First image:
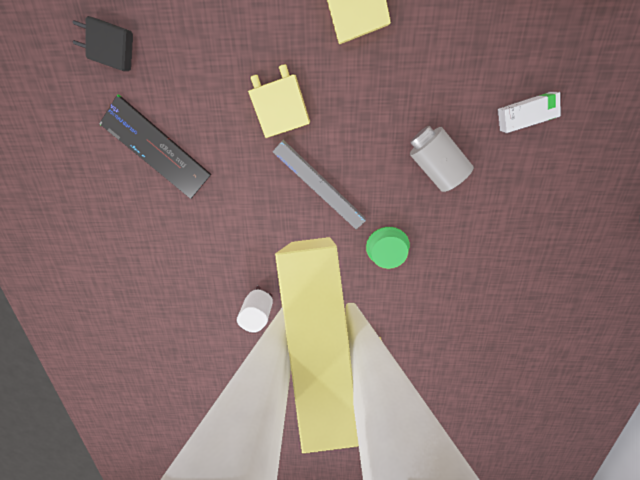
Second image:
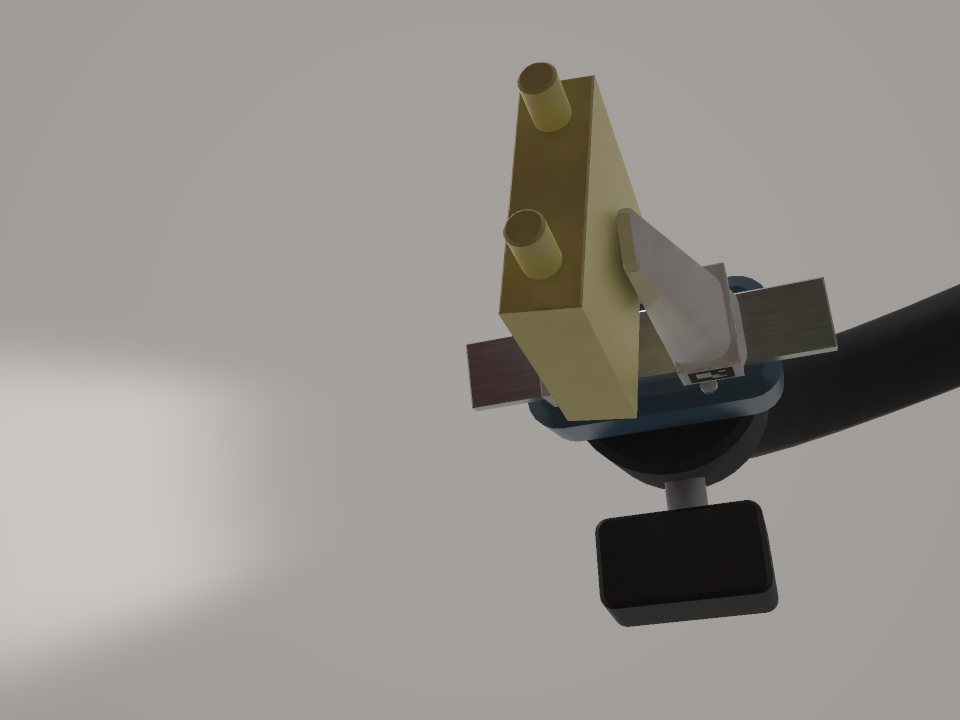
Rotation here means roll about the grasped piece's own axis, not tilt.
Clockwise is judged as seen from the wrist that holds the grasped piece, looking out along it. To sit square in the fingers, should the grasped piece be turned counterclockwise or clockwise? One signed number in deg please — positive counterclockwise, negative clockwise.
-7
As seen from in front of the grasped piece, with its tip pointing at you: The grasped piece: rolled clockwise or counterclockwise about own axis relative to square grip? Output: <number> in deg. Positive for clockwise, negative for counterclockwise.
7
